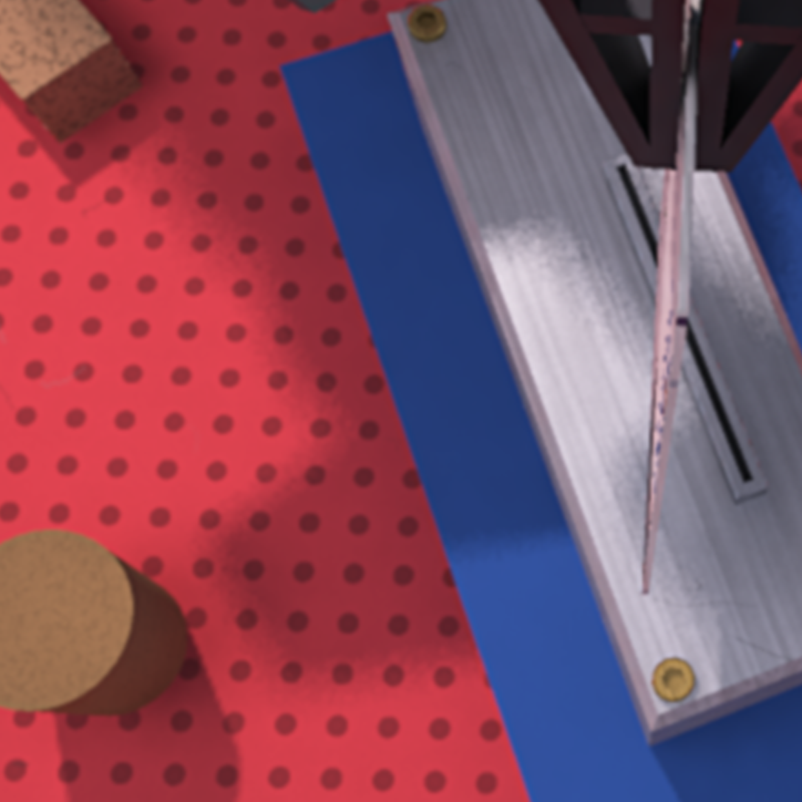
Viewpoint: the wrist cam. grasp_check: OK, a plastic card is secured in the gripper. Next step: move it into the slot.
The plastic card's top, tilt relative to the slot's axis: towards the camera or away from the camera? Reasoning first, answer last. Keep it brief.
If it were straight, the plastic card would be seen about 15° from end-on
It's seen about 22° from end-on
Its top leans 22 - 15 = 7° away from the camera, so its tip points towards the camera
So: away

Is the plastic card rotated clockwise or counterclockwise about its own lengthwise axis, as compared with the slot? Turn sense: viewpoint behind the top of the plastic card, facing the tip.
clockwise

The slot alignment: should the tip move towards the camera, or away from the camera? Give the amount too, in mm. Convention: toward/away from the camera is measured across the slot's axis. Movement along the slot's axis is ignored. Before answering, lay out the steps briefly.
Tip at (654, 401), slot at (682, 318)
Gap along the axis ≈ 19.7 mm
Pushed straight in, it lands at (652, 436)
Its miss has a component of 119.6 px towards the camera
Scale that way ≈ 6.34 px/mm
Offset = 119.6 / 6.34 = 18.9 mm
So: 18.9 mm away

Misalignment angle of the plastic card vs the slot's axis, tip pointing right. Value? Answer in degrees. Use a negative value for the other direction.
-1
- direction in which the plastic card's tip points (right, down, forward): [-0.10, 0.42, 0.90]
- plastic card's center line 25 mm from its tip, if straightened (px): (656, 347)
